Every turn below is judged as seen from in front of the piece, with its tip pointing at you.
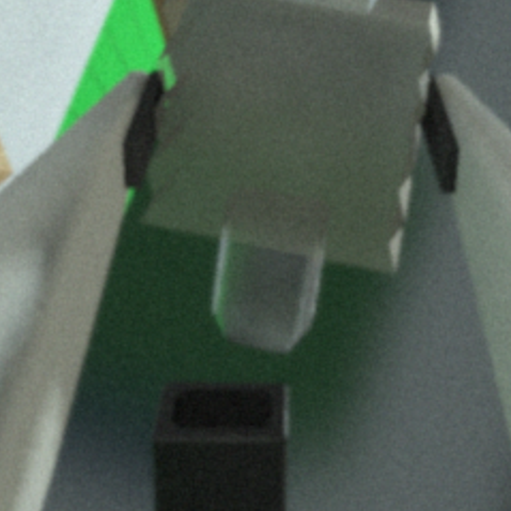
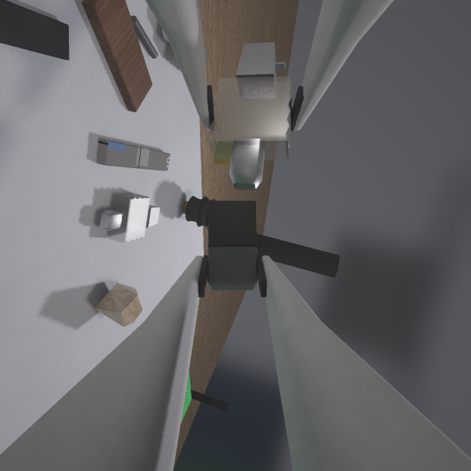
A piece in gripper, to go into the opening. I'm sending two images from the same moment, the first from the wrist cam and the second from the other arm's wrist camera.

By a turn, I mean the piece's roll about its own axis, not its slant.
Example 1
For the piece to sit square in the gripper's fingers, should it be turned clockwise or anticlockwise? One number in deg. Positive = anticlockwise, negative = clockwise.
-10.0

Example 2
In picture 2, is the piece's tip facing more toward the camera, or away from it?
Toward
